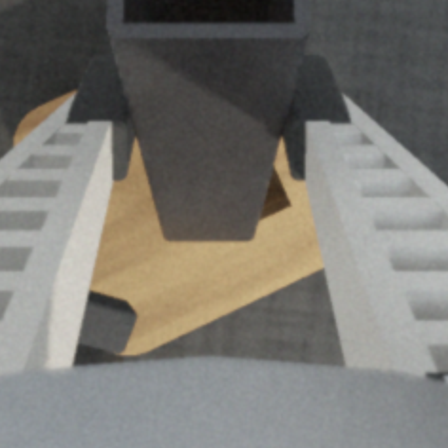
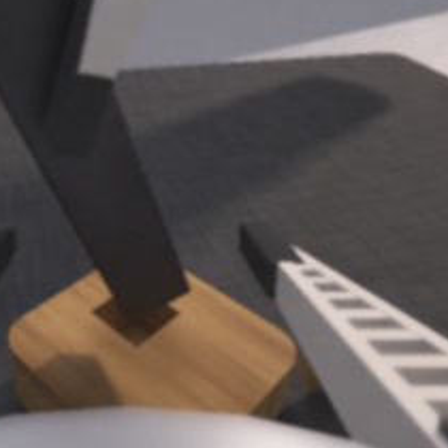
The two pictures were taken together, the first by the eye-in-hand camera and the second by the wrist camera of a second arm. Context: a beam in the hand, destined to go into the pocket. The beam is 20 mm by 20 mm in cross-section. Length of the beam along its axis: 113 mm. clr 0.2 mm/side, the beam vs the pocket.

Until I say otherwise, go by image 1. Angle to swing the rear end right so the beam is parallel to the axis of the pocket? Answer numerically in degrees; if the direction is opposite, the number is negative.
3.2

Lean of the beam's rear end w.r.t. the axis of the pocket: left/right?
Left

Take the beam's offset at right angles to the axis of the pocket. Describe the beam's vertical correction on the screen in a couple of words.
Move it down

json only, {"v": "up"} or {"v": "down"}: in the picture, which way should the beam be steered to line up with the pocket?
{"v": "down"}

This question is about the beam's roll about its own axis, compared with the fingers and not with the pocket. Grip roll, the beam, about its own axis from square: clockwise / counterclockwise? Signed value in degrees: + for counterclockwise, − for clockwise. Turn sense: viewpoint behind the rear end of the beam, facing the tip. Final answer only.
0.0

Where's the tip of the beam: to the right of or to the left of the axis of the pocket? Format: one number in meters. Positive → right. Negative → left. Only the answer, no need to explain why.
-0.008

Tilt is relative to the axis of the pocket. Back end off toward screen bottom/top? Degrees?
Toward screen top, 21.7°

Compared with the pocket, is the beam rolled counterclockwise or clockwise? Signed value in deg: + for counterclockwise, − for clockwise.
-24.8

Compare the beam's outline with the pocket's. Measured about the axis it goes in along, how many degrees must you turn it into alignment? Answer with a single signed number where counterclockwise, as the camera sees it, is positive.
+24.8 degrees
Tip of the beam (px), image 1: [208, 195]
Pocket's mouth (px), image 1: [237, 185]
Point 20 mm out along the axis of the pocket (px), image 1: [245, 198]
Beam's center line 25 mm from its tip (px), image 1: [208, 166]
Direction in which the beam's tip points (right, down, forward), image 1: [0.00, 0.42, 0.91]
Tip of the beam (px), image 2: [146, 283]
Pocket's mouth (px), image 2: [135, 312]
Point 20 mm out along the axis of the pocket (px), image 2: [138, 264]
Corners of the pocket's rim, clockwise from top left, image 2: [90, 311], [134, 281], [181, 313], [136, 348]
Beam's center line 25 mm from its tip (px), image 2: [119, 226]
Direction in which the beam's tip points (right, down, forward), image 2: [0.30, 0.69, 0.66]
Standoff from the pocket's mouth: 0.020 m
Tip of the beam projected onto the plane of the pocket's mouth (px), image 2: [143, 331]
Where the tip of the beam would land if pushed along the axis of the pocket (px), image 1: [204, 182]
